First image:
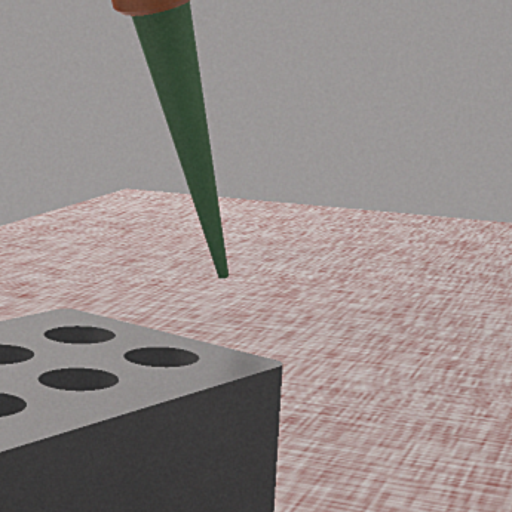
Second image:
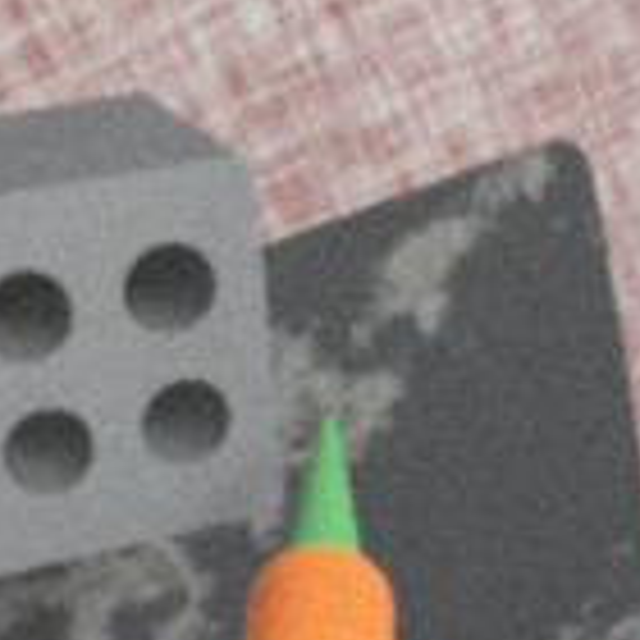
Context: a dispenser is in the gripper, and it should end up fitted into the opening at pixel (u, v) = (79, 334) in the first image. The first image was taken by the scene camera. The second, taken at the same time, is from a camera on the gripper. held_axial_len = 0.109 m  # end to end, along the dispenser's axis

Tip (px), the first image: [223, 276]
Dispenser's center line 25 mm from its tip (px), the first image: [193, 148]
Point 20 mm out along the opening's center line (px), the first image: [81, 226]
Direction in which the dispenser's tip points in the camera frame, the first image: [0.24, 0.85, 0.47]
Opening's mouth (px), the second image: [169, 288]
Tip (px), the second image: [329, 419]
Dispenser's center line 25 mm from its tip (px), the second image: [325, 497]
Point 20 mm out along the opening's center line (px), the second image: [206, 333]
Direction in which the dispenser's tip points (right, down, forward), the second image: [0.02, -0.47, 0.88]
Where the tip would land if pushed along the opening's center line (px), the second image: [302, 391]
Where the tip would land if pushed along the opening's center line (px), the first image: [220, 338]

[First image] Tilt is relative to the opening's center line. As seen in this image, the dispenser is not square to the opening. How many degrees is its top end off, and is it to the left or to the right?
15 degrees, to the left

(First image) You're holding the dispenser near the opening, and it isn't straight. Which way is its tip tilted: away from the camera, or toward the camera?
away

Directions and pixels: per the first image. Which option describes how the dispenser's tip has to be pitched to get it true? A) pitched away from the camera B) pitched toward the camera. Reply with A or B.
B
